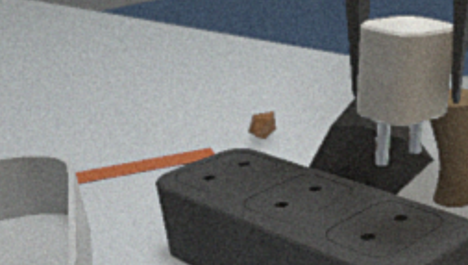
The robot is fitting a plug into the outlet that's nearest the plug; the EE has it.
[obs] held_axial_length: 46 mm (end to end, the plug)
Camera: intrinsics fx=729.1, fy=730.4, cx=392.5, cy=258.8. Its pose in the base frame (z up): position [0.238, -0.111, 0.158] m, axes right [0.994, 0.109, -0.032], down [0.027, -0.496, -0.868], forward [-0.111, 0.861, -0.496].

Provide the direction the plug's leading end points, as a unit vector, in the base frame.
[-0.10, -0.06, -0.99]

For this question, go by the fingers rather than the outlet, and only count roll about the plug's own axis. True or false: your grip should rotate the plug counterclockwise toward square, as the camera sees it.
True

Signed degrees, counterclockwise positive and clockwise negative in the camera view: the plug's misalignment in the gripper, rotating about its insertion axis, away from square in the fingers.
-30°

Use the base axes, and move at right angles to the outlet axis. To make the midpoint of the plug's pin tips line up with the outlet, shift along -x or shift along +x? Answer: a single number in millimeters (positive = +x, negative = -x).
-5.4

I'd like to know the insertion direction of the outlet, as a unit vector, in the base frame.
[0.00, 0.00, -1.00]

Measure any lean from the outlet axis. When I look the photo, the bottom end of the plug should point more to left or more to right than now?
right

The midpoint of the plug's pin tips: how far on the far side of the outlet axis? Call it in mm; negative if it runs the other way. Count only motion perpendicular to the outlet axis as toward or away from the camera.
2.7

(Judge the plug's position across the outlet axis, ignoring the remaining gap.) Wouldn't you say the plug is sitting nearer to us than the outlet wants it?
No
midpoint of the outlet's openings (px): (384,227)
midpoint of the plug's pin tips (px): (398,158)
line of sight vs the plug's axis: 71°
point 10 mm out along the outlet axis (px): (383,202)
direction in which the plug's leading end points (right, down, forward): [-0.08, 0.89, 0.46]
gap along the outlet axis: 25.8 mm
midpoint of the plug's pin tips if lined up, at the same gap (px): (382,161)
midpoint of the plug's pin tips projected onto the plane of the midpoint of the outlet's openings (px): (400,223)
